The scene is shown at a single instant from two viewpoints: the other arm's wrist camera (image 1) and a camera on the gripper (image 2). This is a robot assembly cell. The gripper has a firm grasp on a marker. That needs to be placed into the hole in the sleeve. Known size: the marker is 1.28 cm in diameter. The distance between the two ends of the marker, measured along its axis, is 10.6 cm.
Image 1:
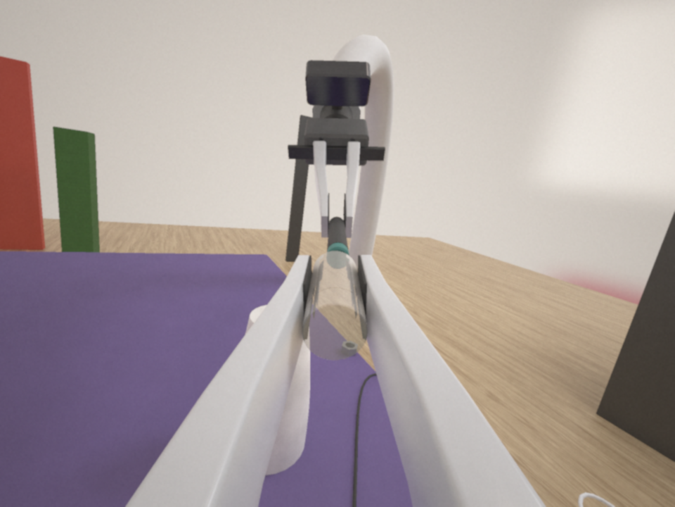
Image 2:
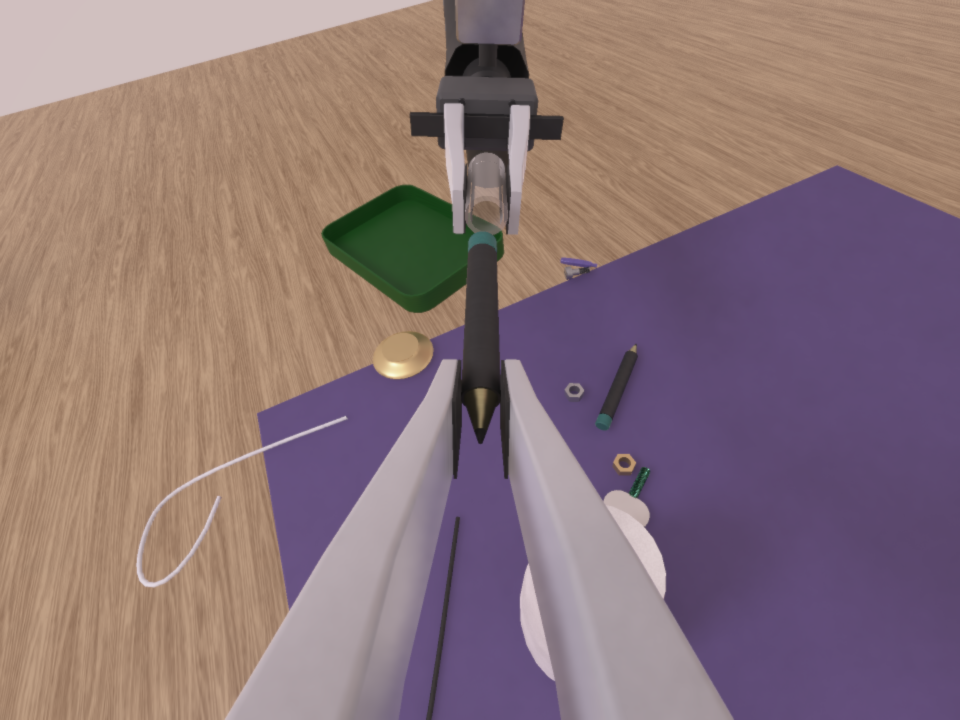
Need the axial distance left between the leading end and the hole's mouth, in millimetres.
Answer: 22.1 mm
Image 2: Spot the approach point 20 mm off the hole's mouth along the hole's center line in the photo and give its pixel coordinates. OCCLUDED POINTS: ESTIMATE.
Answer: [486, 238]
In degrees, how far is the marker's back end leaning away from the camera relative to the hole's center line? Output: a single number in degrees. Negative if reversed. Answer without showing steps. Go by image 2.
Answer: 1
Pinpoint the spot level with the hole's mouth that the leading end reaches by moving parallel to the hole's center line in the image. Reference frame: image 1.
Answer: [338, 274]
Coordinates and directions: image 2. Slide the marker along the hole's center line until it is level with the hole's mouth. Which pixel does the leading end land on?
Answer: [482, 218]
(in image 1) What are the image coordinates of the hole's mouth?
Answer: [334, 271]
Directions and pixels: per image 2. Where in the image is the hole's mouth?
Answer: [486, 216]
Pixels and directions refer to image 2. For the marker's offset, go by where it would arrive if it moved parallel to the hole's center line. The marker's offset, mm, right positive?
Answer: -1.7 mm
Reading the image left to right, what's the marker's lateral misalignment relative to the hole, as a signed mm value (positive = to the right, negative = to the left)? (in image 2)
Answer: -1.7 mm
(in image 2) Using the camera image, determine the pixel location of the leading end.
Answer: [482, 242]
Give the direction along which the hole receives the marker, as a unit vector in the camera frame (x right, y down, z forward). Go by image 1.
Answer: [0.01, 0.32, -0.95]
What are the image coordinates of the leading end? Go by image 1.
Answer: [338, 258]
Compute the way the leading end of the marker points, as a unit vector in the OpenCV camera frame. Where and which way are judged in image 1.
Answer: [0.01, 0.30, -0.95]
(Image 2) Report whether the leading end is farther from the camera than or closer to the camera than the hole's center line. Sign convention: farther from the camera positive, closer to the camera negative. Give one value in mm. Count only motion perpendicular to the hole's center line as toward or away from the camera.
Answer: 1.1
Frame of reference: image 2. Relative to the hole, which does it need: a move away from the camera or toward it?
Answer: toward
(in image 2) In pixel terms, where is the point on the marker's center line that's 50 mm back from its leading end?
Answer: [481, 315]
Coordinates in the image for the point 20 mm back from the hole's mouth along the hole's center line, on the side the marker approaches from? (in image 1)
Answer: [334, 257]
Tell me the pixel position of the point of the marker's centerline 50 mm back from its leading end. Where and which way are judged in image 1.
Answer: [337, 236]
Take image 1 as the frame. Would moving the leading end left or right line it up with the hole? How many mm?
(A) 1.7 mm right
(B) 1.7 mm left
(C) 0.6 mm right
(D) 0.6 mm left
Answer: B
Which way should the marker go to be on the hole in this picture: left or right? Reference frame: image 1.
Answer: left
